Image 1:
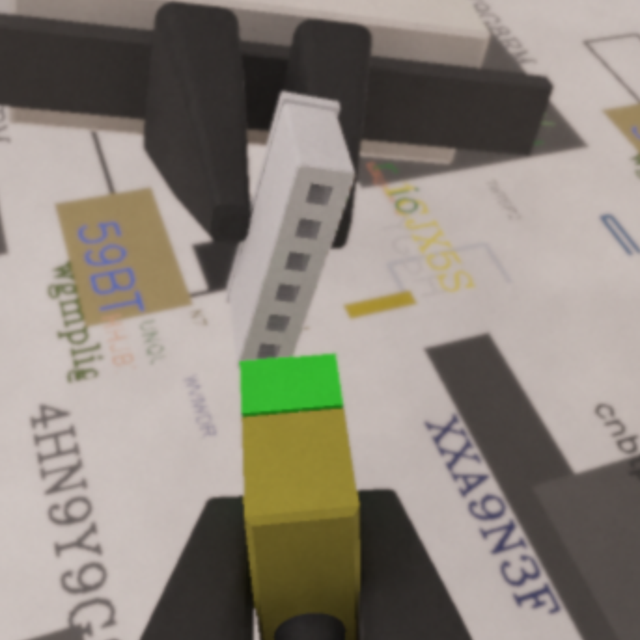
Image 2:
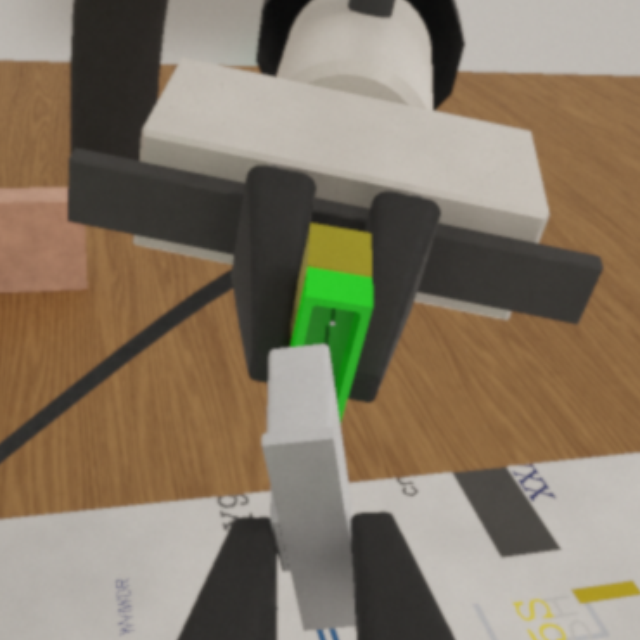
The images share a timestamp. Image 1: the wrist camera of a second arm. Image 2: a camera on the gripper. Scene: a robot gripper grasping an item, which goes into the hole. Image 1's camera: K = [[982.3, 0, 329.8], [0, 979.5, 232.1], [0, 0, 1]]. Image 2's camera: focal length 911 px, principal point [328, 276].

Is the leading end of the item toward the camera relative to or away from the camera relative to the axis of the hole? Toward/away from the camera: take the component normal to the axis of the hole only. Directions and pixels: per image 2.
toward
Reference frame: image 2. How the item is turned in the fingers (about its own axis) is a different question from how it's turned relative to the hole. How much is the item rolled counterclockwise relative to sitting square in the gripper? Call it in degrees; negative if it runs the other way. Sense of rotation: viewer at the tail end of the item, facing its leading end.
+5
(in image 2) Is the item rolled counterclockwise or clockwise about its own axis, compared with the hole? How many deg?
counterclockwise, 17°
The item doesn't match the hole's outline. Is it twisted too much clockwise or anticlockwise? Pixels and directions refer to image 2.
anticlockwise
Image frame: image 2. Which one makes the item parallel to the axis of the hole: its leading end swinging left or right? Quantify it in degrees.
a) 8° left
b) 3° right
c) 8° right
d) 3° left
b
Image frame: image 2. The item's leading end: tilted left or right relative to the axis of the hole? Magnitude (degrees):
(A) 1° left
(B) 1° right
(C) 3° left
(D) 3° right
C
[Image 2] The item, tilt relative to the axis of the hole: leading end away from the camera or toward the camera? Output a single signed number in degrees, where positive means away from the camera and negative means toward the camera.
0
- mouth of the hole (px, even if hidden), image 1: [295, 472]
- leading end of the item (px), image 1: [292, 277]
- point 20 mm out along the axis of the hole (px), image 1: [286, 369]
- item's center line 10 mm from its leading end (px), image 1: [284, 238]
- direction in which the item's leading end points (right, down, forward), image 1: [0.15, 0.58, -0.80]
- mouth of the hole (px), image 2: [317, 390]
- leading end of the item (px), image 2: [314, 440]
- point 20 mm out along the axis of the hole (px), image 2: [313, 471]
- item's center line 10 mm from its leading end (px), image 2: [315, 491]
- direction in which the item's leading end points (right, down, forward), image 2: [-0.03, -0.59, 0.81]
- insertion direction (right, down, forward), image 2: [0.02, -0.59, 0.81]
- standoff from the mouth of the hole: 26 mm
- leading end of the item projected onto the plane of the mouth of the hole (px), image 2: [319, 335]
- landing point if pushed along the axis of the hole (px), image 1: [305, 402]
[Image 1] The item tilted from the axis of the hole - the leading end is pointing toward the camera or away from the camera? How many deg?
away, 1°
